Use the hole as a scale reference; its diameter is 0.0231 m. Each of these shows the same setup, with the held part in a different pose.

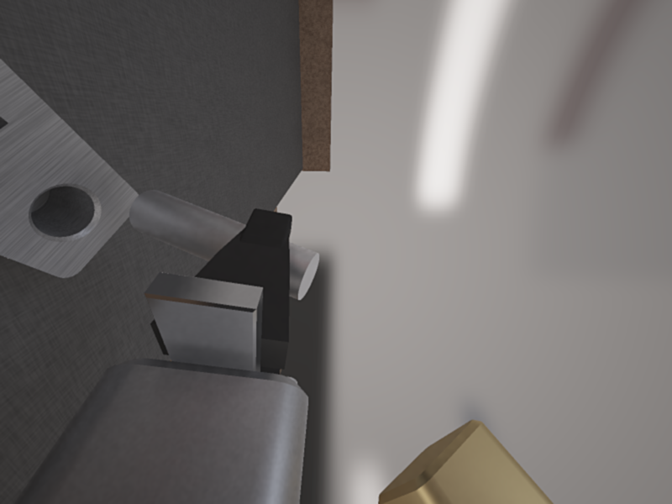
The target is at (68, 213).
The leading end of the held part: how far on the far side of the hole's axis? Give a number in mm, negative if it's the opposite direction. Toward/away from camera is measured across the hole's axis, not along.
16.9

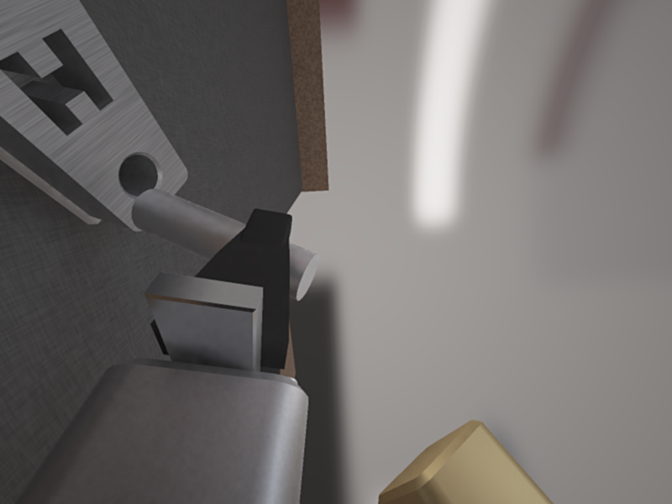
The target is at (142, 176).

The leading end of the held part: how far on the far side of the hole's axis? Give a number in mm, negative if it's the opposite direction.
-11.4

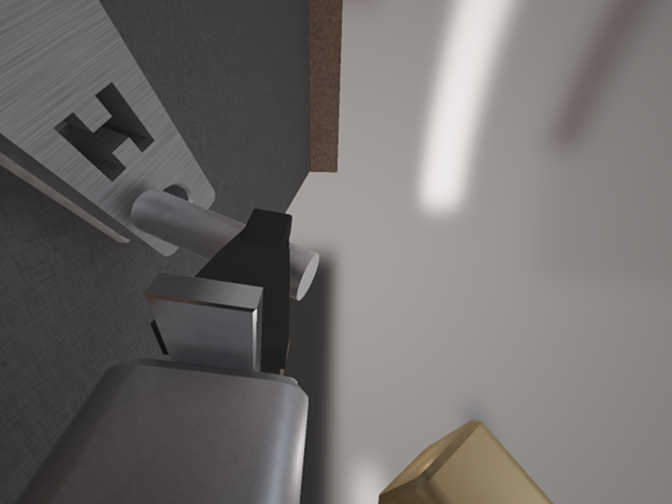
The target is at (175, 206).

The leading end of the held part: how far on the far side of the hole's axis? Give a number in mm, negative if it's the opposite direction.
-17.8

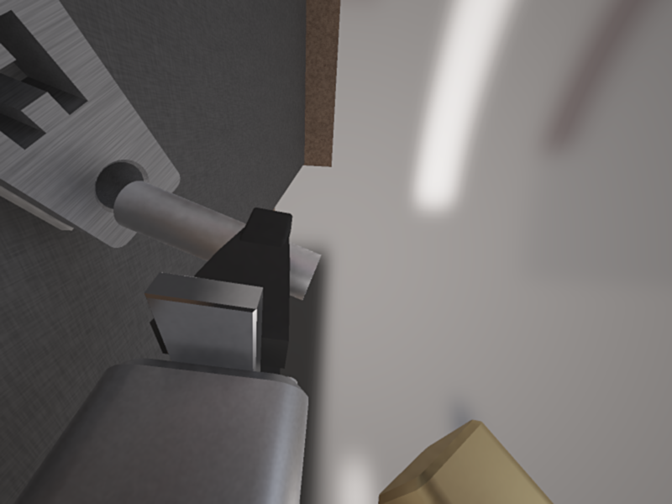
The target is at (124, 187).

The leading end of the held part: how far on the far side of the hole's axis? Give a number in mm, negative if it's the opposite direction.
-3.3

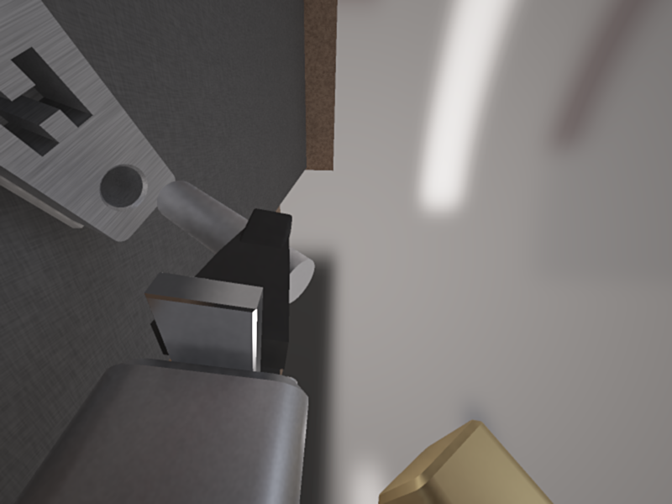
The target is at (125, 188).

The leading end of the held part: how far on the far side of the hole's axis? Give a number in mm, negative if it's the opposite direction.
4.5

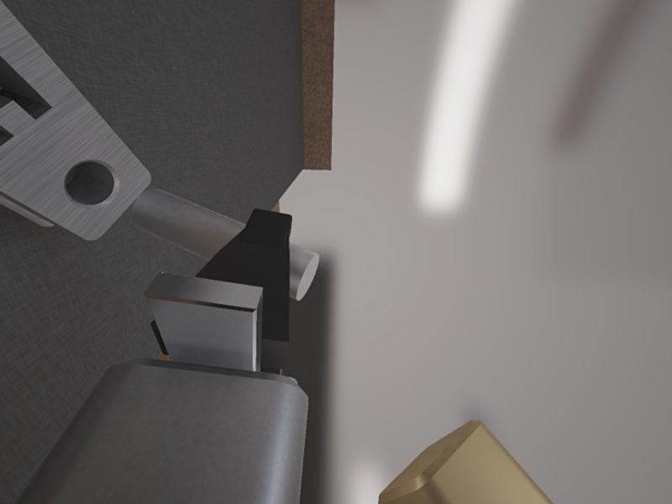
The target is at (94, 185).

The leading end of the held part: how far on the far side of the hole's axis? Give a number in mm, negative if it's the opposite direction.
0.0
